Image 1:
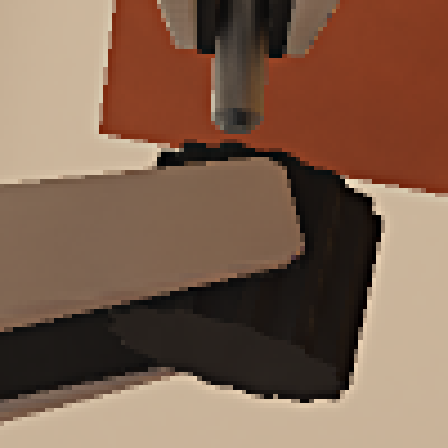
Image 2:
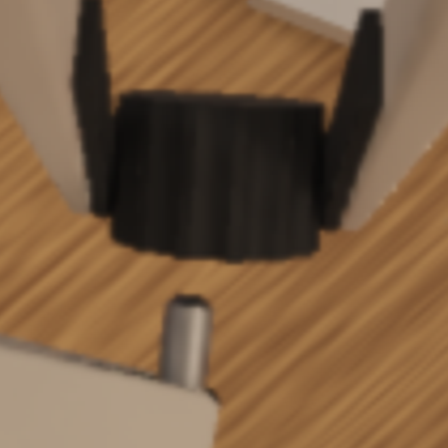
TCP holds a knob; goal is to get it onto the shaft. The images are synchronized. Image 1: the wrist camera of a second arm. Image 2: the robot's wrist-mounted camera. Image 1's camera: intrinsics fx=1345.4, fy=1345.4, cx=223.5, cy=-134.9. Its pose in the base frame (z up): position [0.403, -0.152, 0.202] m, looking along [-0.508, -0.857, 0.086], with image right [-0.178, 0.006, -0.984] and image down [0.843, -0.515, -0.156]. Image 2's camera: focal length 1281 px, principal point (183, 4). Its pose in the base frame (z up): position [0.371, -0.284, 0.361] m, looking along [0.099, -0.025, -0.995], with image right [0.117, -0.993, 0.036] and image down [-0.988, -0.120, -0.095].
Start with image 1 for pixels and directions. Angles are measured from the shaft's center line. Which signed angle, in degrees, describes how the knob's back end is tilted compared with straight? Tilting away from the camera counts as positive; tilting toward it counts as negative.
-3.9°
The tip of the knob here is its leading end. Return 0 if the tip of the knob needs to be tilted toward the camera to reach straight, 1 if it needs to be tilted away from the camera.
0
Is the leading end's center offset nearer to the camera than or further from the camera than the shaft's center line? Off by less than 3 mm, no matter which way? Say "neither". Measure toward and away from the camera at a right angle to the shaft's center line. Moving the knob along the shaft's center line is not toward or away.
neither
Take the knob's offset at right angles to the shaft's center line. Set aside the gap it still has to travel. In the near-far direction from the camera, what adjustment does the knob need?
Move it nearer the camera.
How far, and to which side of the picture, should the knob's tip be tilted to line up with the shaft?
11.7° to the left
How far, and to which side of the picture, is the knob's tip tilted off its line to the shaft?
11.7° to the right
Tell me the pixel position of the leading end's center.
(267, 195)
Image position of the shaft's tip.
(236, 130)
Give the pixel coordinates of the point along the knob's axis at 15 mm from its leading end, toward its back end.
(232, 331)
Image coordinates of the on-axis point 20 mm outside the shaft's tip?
(225, 318)
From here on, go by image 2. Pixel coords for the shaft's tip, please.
(190, 294)
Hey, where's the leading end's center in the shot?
(214, 243)
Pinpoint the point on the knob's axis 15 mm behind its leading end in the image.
(220, 119)
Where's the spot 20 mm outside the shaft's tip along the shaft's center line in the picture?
(209, 125)
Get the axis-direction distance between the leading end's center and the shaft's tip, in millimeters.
6.3 mm
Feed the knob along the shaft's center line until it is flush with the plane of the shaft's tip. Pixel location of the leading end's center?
(208, 296)
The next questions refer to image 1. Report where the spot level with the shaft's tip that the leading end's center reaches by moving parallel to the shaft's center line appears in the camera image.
(269, 139)
